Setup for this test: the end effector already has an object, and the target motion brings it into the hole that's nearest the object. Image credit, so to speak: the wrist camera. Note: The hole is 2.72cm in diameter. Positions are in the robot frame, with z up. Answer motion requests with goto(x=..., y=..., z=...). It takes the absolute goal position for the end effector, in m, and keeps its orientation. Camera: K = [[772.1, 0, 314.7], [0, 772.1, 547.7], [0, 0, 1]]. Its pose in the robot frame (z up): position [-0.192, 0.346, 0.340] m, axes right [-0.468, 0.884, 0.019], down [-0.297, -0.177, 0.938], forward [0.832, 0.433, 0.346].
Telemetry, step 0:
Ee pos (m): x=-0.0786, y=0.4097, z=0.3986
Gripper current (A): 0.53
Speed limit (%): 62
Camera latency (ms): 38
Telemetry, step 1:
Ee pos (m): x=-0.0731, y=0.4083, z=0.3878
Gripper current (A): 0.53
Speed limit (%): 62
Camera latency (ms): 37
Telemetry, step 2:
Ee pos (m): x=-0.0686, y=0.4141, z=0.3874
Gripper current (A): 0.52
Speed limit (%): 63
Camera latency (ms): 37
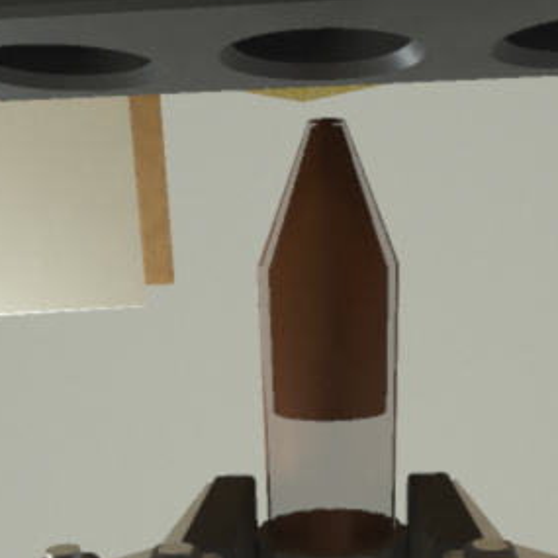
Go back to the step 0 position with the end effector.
goto(x=-0.0786, y=0.4097, z=0.3986)
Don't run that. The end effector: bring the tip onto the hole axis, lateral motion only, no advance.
goto(x=-0.0684, y=0.4135, z=0.3874)
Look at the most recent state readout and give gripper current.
0.52 A
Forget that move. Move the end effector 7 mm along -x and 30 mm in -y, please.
goto(x=-0.0756, y=0.3841, z=0.3874)
